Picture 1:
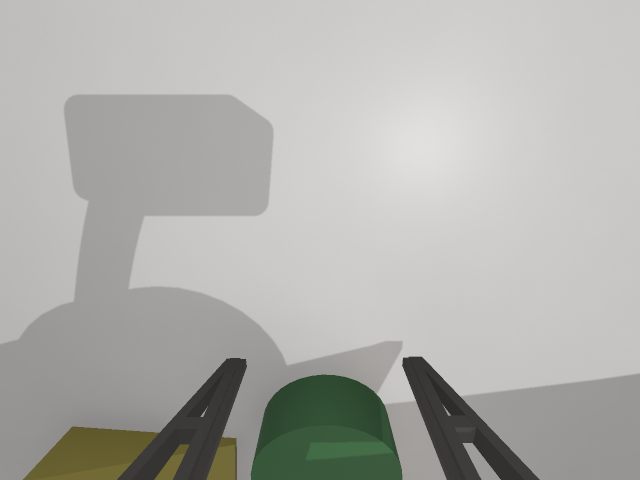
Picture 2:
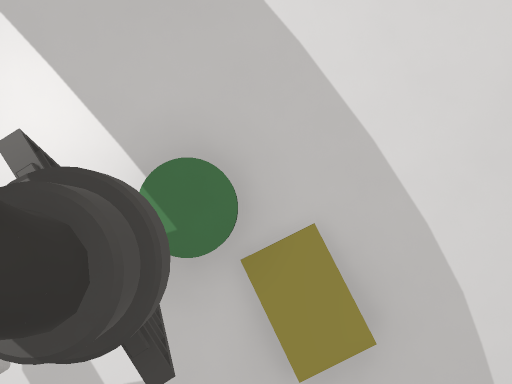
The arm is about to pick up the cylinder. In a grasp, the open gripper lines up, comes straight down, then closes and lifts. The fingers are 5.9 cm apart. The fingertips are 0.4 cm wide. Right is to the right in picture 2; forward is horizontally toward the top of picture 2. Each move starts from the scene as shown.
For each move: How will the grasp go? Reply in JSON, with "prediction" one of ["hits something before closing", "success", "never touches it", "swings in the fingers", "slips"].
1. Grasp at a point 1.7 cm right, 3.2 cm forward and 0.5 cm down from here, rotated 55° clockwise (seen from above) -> {"prediction": "slips"}
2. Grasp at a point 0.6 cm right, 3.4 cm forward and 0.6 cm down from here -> {"prediction": "hits something before closing"}
